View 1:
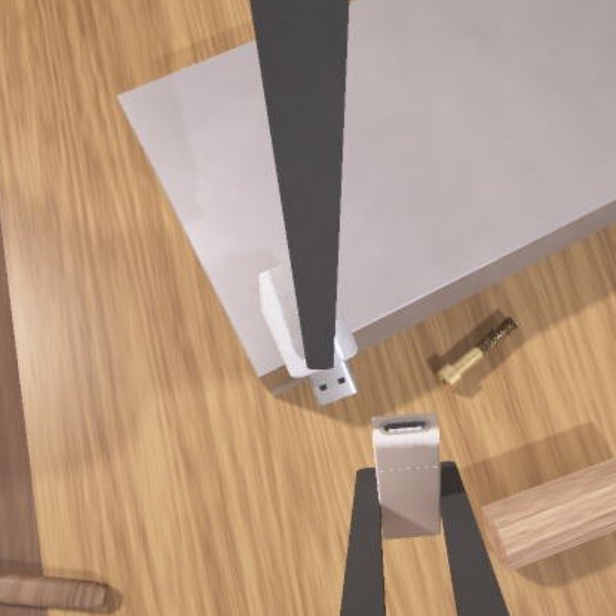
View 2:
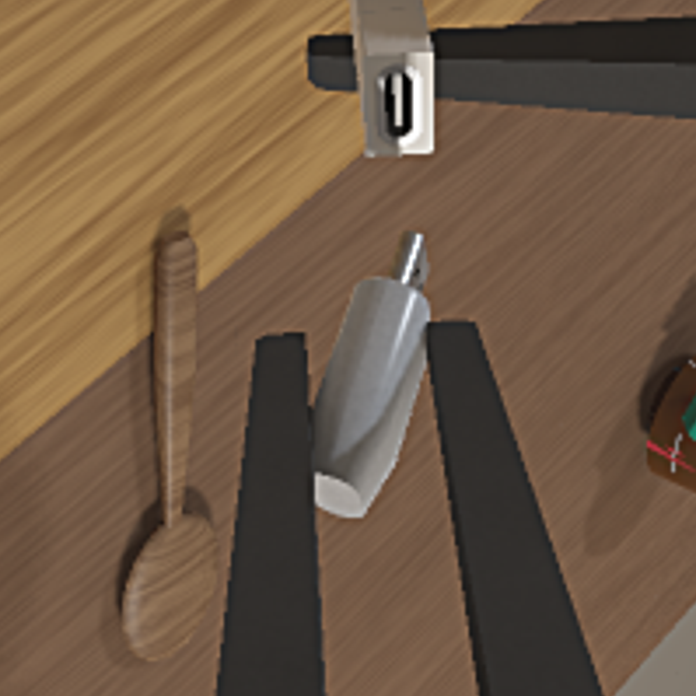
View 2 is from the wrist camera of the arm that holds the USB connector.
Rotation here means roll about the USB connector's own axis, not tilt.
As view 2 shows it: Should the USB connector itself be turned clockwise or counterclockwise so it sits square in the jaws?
clockwise
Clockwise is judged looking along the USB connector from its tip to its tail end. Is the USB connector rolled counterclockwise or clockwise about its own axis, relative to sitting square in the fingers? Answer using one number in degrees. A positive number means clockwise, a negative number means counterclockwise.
5
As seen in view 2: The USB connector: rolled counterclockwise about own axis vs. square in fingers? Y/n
yes
